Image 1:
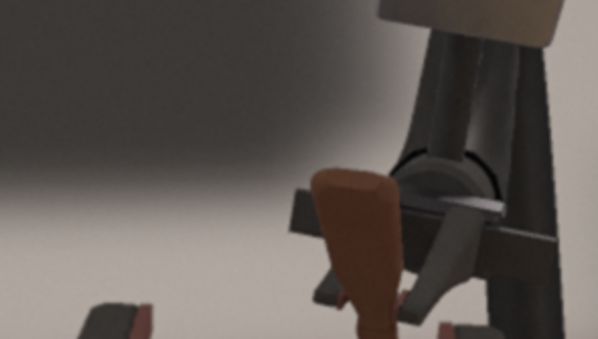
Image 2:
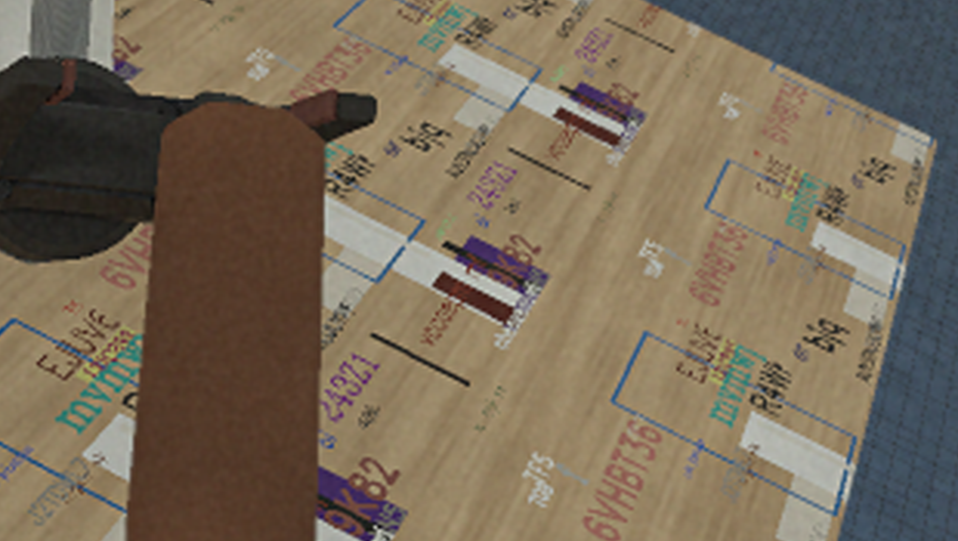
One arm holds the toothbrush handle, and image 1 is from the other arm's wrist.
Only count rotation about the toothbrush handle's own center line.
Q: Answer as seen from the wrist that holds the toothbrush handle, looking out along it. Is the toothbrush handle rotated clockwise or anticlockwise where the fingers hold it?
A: clockwise
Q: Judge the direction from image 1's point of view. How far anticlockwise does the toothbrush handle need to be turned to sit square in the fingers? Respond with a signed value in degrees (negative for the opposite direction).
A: -5
